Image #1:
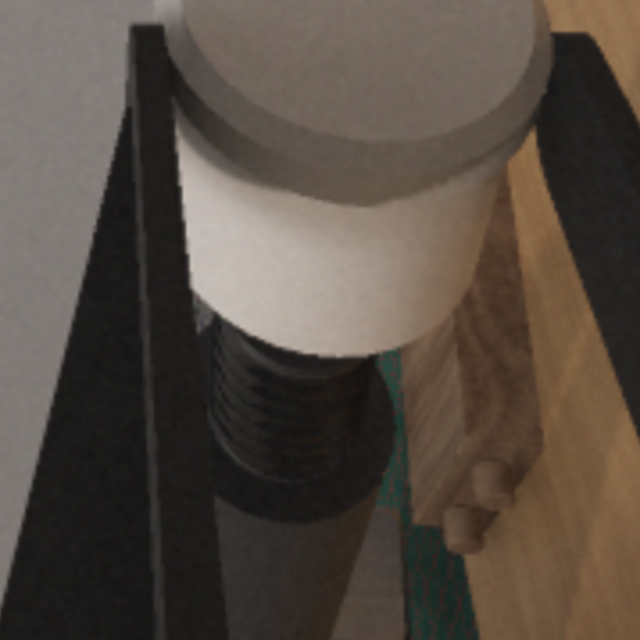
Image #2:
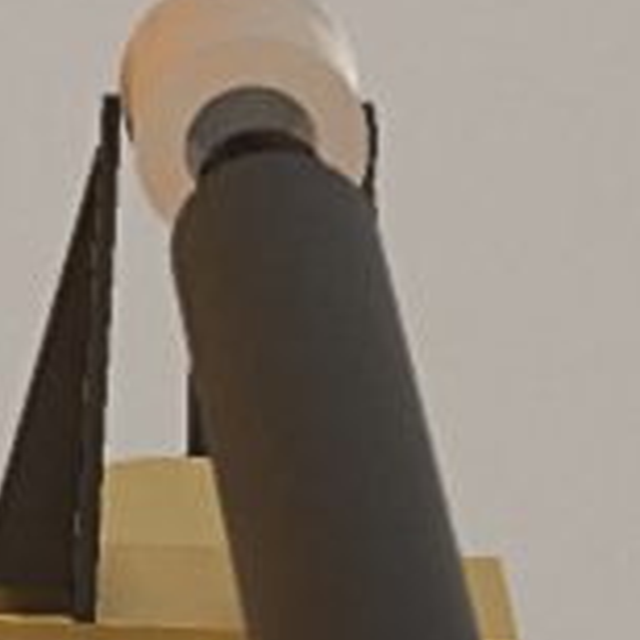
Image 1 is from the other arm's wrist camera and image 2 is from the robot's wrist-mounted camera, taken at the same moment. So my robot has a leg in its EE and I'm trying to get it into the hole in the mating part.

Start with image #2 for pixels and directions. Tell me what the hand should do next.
It's lined up and straight, so slide it straight in.
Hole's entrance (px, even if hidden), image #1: (317, 206)
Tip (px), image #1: (301, 297)
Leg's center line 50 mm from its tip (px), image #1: (255, 559)
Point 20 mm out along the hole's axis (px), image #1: (294, 334)
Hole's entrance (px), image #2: (251, 149)
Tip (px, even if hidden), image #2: (260, 188)
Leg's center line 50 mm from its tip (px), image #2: (302, 374)
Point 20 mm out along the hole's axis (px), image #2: (265, 207)
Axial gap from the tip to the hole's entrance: 13.8 mm
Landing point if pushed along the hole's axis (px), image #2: (251, 149)
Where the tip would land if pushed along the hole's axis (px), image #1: (317, 206)
